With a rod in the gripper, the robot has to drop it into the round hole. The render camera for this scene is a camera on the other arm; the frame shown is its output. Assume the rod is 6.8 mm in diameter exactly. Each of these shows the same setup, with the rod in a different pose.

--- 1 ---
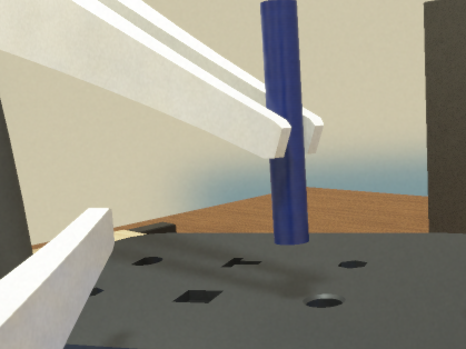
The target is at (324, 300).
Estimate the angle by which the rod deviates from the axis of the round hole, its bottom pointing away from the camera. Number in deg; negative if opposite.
-3
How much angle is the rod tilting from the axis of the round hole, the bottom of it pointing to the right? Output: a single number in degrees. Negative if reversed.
-1
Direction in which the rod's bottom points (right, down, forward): [0.06, 0.98, 0.17]

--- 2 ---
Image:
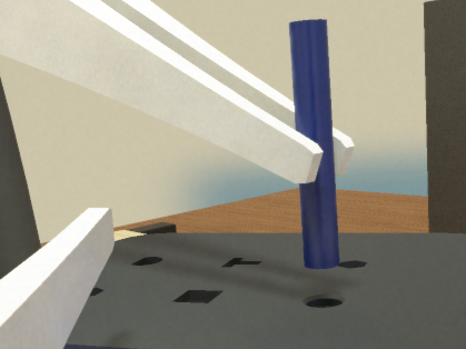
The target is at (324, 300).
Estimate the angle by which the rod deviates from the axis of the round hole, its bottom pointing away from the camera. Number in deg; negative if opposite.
0
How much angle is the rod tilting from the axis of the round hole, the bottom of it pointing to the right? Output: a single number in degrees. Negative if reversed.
0
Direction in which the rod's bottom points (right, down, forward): [0.07, 0.97, 0.21]

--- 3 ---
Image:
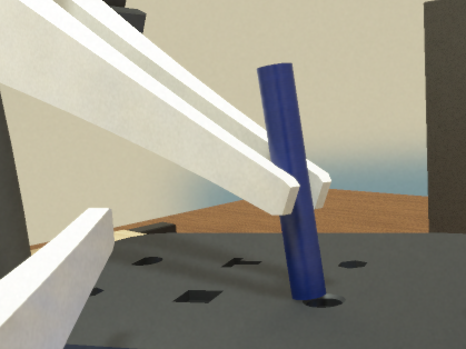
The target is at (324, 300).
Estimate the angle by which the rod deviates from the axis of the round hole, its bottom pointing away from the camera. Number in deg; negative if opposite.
-4
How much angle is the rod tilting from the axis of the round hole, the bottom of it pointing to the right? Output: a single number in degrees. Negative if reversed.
5
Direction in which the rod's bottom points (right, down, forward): [0.16, 0.98, 0.14]

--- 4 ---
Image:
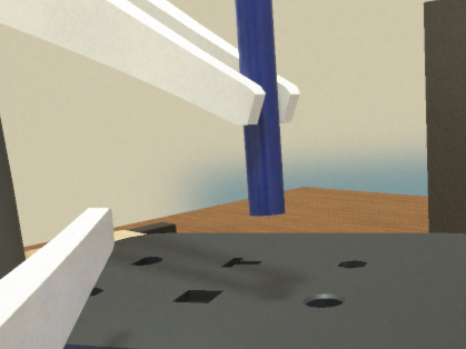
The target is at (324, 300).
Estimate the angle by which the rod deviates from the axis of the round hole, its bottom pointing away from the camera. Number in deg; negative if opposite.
-5
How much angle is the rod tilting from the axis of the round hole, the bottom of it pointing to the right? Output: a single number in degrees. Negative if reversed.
0
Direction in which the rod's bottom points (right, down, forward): [0.06, 0.99, 0.12]

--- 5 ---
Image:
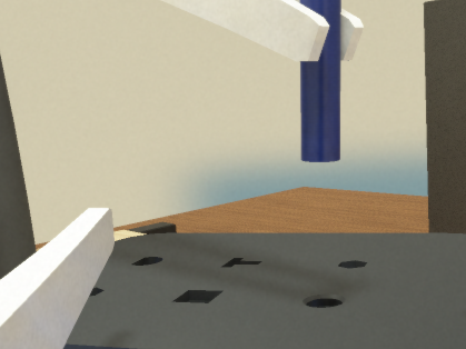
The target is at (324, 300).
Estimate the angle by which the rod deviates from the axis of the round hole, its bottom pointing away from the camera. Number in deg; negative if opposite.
2
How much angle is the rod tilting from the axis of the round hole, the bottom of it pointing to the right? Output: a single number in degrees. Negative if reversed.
-3
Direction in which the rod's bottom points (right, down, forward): [0.02, 0.97, 0.25]

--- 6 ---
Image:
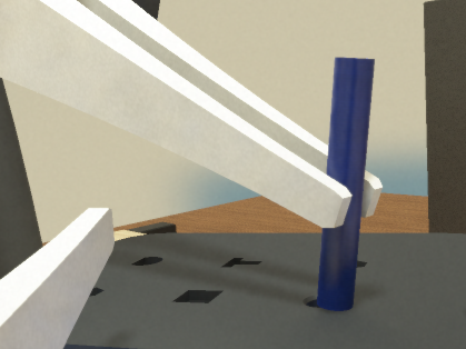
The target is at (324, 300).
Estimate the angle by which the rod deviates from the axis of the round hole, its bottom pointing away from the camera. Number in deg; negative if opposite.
2
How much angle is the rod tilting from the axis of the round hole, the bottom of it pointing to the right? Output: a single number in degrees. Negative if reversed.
-7
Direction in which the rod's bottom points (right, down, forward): [-0.05, 0.96, 0.26]

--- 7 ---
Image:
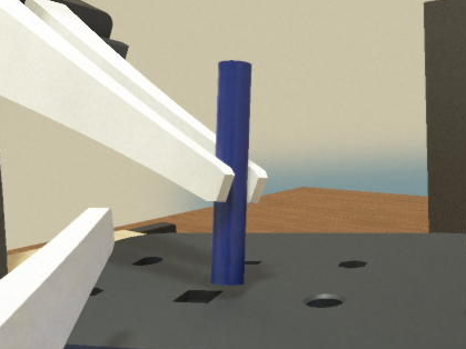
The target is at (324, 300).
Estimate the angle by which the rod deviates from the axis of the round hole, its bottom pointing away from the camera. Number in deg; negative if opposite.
-10
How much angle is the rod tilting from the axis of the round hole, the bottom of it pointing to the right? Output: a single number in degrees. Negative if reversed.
-6
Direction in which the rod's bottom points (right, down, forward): [-0.04, 1.00, 0.04]

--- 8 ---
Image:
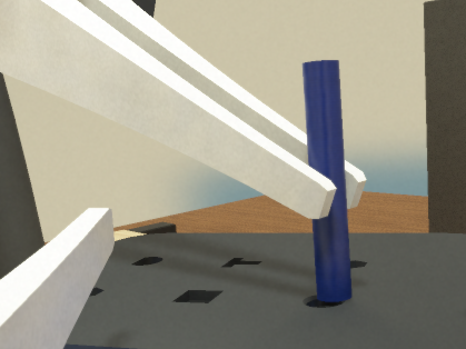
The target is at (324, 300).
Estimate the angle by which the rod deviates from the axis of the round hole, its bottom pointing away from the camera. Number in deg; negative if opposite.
-3
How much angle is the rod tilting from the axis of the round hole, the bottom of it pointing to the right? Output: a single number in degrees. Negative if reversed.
0
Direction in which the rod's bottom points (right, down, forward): [0.07, 0.98, 0.16]
